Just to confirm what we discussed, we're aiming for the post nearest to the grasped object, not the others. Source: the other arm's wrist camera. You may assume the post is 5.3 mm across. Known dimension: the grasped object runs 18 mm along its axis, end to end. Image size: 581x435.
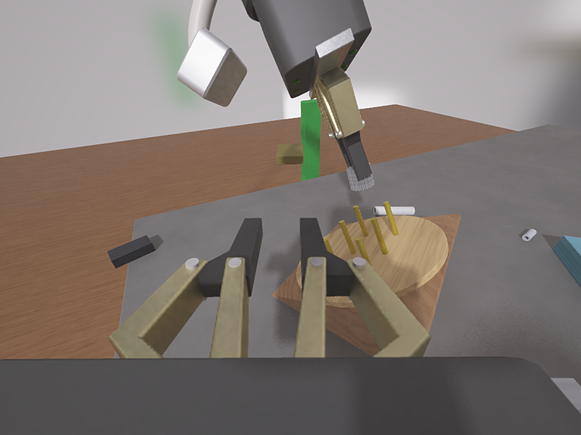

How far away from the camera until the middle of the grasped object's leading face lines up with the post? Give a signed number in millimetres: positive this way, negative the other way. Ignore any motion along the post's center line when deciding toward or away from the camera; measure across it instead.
-0.6
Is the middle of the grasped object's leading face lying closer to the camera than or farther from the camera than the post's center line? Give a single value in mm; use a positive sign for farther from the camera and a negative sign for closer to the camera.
0.6
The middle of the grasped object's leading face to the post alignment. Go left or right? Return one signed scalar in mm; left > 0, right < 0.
0.1
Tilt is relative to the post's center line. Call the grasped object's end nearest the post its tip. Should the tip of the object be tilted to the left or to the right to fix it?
The tip should be tilted to the right.
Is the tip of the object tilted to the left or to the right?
The tip is tilted to the left.
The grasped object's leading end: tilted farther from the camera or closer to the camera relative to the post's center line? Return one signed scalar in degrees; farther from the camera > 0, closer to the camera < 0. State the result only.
3
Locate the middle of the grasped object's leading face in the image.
[362, 186]
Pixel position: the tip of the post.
[373, 218]
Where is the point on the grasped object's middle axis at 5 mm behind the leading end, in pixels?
[361, 180]
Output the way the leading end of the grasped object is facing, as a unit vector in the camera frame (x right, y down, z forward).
[0.31, 0.88, 0.36]
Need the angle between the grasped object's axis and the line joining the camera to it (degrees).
71 degrees
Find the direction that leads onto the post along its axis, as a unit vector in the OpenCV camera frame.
[0.39, 0.87, 0.29]
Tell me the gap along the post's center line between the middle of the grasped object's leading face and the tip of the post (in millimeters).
30.7 mm
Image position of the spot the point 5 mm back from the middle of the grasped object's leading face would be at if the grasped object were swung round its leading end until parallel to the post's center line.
[360, 180]
